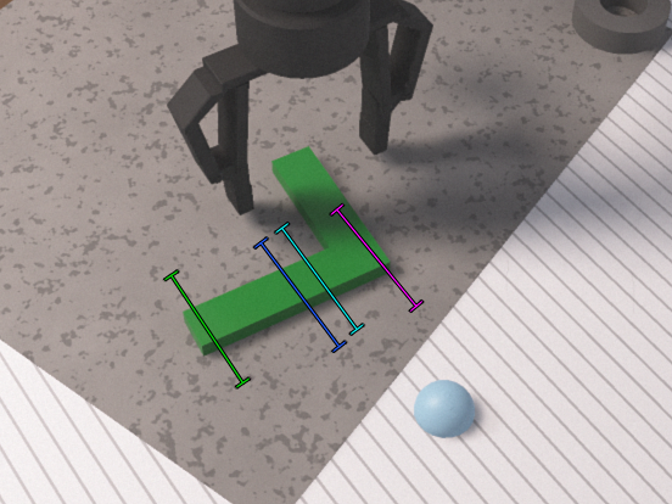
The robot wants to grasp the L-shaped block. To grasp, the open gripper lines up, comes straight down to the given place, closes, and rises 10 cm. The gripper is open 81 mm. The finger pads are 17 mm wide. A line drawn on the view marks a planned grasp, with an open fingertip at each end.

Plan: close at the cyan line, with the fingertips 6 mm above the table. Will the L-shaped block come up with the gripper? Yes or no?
Yes
